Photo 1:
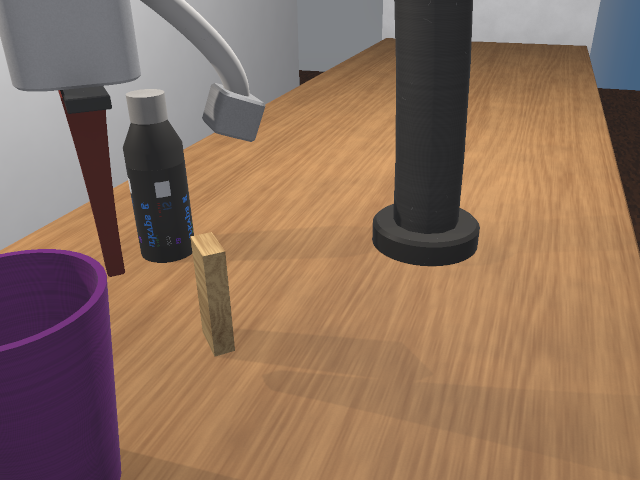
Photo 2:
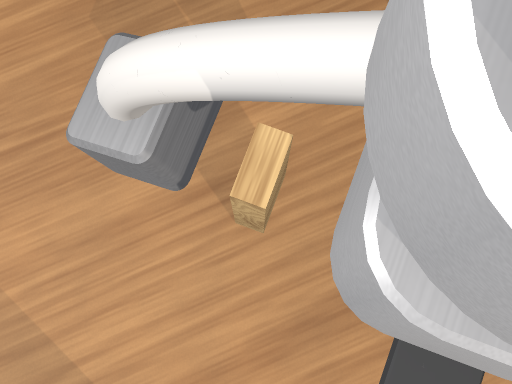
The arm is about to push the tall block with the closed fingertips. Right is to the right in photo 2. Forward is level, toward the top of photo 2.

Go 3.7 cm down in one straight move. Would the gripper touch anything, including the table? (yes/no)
no
